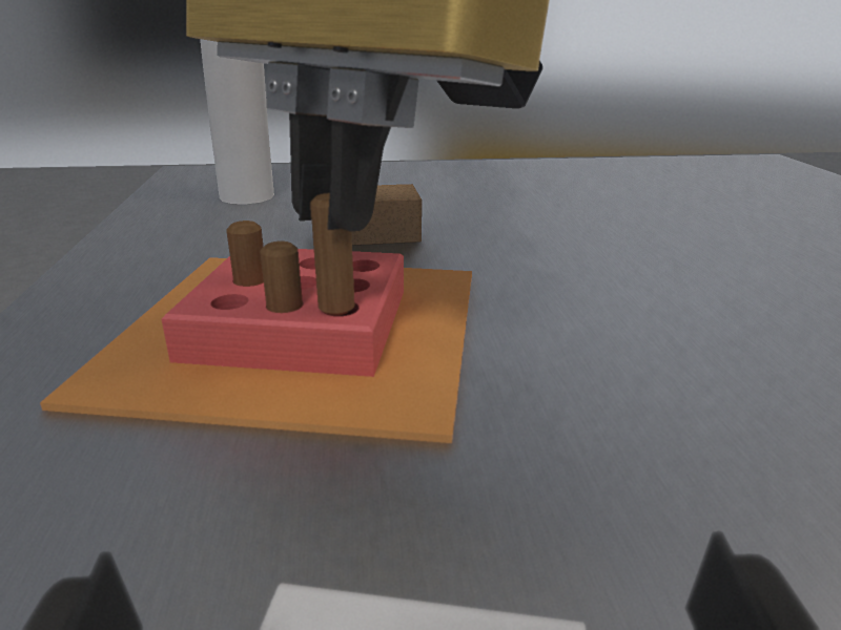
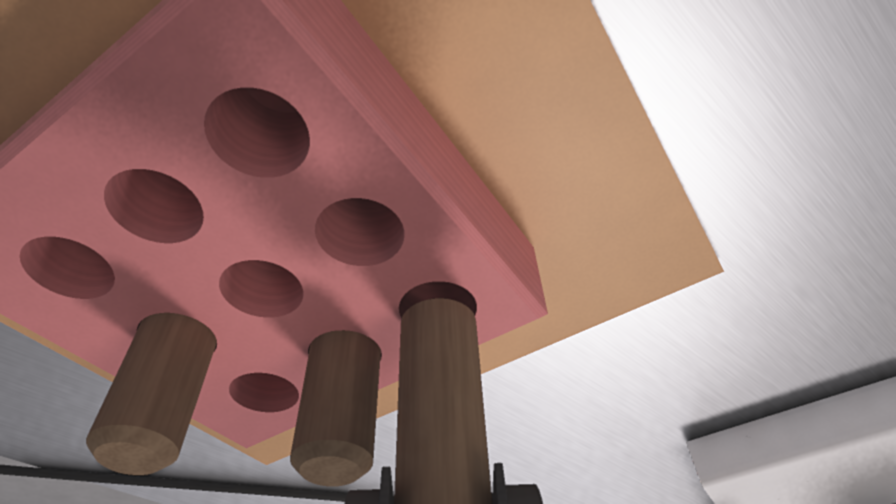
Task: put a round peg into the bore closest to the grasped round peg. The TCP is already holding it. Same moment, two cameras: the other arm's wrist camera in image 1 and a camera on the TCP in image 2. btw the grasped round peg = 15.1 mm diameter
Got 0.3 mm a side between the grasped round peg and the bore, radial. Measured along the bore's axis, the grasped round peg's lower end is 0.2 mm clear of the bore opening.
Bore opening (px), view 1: (340, 308)
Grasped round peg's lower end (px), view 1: (336, 309)
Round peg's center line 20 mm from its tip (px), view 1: (334, 265)
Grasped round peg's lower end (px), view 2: (438, 317)
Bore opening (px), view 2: (438, 309)
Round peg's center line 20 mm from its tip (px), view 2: (440, 402)
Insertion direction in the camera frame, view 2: [-0.03, -0.67, 0.74]
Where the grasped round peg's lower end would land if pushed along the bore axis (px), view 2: (438, 316)
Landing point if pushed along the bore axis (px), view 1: (336, 310)
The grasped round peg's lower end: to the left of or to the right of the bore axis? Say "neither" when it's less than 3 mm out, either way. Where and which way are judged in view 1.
neither
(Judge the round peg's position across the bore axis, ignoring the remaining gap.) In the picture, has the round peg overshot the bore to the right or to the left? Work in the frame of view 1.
It has overshot to the left.
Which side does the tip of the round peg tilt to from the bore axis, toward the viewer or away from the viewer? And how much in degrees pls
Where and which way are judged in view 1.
0°
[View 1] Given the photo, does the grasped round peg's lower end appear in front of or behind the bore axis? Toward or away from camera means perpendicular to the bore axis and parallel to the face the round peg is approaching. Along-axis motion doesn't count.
In front
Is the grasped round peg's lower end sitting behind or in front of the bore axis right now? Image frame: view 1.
In front
